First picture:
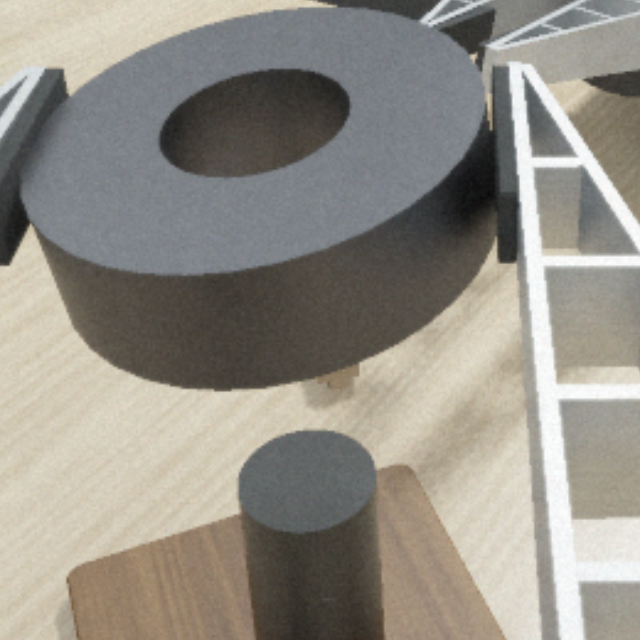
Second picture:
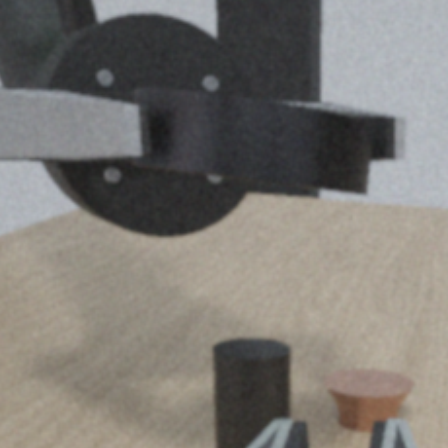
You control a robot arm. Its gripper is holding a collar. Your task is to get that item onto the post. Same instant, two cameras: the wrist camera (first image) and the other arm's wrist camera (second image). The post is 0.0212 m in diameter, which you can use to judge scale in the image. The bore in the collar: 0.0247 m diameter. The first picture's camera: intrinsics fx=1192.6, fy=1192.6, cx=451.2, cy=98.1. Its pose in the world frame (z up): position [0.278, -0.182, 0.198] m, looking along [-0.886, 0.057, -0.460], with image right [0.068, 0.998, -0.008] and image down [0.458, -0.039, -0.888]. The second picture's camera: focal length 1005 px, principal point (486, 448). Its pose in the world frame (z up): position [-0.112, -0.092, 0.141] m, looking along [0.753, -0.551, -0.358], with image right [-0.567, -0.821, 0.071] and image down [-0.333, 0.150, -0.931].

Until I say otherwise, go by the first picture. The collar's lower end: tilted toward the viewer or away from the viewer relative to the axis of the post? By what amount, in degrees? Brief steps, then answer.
If it were straight, the collar would be seen about 57° from end-on
It's seen about 53° from end-on
Its rear end leans 57 - 53 = 4° toward the viewer, so its lower end points away from the viewer
Answer: 4 degrees away
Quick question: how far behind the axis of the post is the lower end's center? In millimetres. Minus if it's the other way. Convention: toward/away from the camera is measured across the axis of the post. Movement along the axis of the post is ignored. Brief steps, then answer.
The first picture: lower end at (283, 228), post at (307, 478)
The second picture: lower end at (252, 180), post at (252, 348)
Let g be the gap along the axis, d the offset away from the first picture's camera, and s the offset to the right in the first picture
s ≈ -0.3 mm
In the first picture it looks 32.5 mm out along the axis: 0.71 g + 0.7 d = 32.5
In the second picture it looks 43.0 mm out along the axis: 0.96 g - 0.24 d - 0.13 s = 43.0
Solving: g = 45.0 mm, d = 0.8 mm
Answer: 0.8
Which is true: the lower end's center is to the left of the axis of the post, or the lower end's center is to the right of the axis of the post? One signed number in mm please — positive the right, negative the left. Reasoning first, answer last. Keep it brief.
Lower end at (283, 228), post at (307, 478)
Gap along the axis ≈ 44.9 mm
Pushed straight on, it lands at (304, 474)
Its miss has a component of 2.2 px to the left
Scale that way ≈ 6.63 px/mm
Offset = 2.2 / 6.63 = 0.3 mm
Answer: -0.3
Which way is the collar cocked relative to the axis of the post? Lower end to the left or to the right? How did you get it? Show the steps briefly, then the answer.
Lower end at (283, 228)
10 mm back along its center line: (267, 169)
If it were straight, that would be at (277, 165)
The difference has a component of 10.0 px to the left
At about 7.69 px/mm, that's 10.0 / 7.69 = 1.3 mm
Its rear end leans asin(1.3 / 10) = 7° that way, so its lower end points to the right
Answer: Right
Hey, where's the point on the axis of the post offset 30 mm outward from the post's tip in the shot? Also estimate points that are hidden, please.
(293, 320)
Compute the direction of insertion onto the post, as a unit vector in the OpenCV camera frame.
[0.01, 0.89, 0.46]
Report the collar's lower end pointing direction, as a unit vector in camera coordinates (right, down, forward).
[0.12, 0.84, 0.54]
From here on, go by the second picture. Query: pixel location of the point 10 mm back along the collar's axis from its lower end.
(255, 140)
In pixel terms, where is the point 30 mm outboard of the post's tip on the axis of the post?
(250, 238)
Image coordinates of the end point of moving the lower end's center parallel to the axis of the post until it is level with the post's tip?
(254, 348)
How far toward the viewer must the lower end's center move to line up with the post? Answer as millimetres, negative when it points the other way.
-0.6
